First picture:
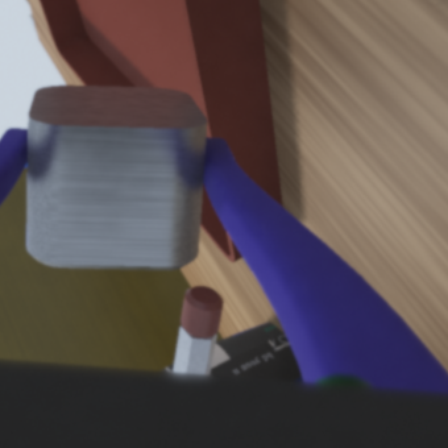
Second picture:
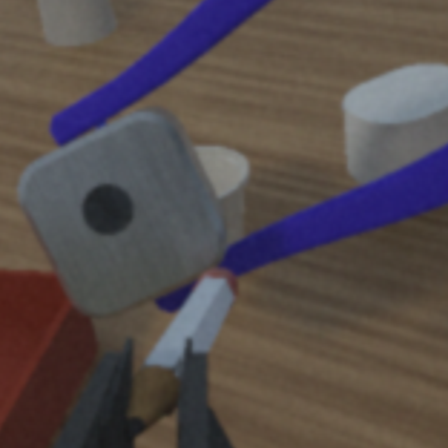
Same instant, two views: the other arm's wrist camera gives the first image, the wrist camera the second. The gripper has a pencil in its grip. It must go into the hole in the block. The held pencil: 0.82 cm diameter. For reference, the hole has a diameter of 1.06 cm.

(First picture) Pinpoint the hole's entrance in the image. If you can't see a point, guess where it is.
(96, 229)
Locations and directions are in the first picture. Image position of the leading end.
(204, 294)
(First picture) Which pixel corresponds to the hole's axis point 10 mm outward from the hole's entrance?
(95, 269)
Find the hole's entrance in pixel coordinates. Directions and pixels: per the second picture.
(107, 209)
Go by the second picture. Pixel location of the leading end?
(219, 286)
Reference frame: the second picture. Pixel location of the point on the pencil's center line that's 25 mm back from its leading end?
(201, 316)
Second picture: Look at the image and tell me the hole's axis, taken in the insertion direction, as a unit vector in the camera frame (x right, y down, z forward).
[0.00, -0.23, 0.97]
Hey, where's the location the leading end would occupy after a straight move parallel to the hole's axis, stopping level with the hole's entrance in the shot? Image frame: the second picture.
(219, 279)
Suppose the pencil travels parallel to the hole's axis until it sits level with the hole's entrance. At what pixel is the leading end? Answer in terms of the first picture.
(207, 262)
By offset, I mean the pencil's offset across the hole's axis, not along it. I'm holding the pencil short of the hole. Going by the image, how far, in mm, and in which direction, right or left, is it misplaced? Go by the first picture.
24.4 mm, right
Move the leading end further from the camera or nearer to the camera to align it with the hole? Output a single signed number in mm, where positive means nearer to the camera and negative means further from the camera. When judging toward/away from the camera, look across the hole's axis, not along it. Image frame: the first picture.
-11.3
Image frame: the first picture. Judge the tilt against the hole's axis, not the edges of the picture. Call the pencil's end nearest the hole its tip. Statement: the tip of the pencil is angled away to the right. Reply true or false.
true
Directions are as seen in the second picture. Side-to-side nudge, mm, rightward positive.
-22.7 mm
